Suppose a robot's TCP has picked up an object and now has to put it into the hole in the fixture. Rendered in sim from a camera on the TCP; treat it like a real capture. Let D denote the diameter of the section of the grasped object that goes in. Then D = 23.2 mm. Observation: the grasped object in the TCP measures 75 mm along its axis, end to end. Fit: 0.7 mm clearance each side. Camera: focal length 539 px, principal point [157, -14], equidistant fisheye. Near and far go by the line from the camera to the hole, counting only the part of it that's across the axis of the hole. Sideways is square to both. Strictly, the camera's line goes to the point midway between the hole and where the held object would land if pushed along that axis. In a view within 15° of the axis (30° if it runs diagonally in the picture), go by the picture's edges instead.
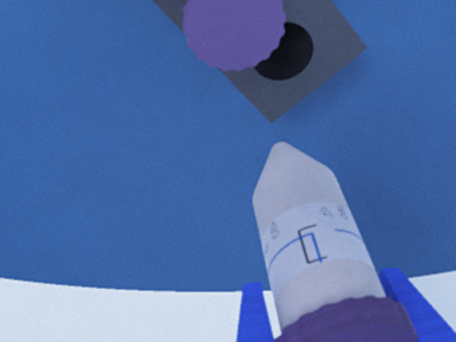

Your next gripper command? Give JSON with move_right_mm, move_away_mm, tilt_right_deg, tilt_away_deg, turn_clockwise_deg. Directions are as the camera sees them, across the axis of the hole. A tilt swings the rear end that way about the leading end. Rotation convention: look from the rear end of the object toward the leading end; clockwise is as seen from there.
{"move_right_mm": 13.6, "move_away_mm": -2.4, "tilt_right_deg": 1, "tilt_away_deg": 0, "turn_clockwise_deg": 0}
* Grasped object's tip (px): [280, 150]
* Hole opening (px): [282, 52]
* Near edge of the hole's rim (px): [270, 25]
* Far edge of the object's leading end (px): [283, 156]
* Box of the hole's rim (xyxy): [250, 21, 313, 80]
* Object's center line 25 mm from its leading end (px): [298, 204]
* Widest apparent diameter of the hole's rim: 65 px
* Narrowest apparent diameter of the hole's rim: 56 px
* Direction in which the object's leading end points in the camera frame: [0.00, -0.32, 0.95]
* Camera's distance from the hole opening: 20.5 cm
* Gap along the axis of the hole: 50.6 mm
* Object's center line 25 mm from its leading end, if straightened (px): [300, 204]
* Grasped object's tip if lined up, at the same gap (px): [319, 125]
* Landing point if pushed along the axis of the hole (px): [251, 72]
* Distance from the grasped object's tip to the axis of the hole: 13.8 mm
